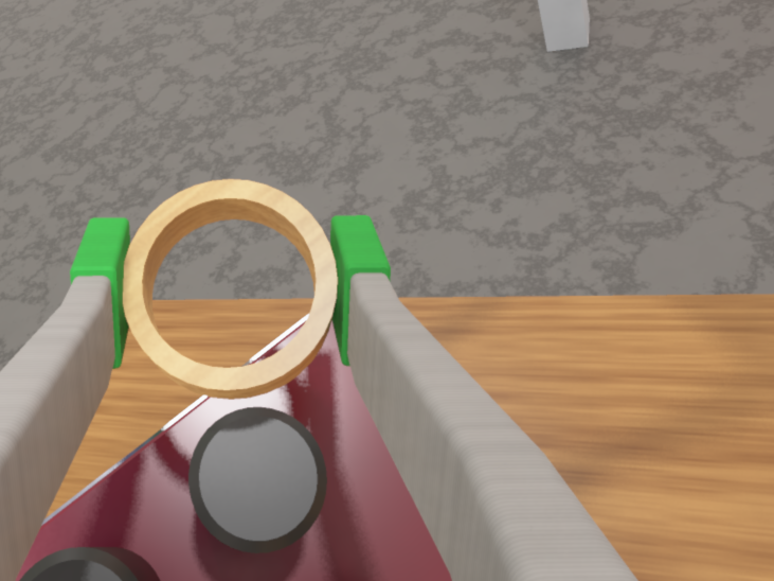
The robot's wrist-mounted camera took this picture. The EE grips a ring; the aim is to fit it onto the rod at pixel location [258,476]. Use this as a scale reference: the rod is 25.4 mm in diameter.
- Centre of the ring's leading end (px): (232, 296)
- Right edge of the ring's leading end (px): (334, 294)
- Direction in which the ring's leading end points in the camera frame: [0.06, 0.38, 0.92]
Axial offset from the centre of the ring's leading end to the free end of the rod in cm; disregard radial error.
Can't tell exactly when looking along the axis: roughly 0.1 to 1.8 cm. A side view would help.
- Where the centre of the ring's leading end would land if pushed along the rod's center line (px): (232, 310)
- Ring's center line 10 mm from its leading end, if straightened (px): (233, 281)
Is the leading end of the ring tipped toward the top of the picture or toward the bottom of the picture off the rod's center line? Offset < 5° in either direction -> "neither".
neither
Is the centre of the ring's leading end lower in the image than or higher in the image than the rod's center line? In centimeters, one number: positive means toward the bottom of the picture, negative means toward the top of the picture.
-3.1
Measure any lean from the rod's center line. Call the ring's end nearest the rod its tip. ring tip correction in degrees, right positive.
-4
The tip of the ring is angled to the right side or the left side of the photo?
It is angled to the right side.
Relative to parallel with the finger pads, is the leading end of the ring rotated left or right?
Right
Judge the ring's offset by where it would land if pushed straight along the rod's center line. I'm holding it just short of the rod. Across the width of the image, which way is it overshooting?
To the left.
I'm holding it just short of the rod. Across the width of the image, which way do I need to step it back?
To the right.
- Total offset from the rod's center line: 3.1 cm
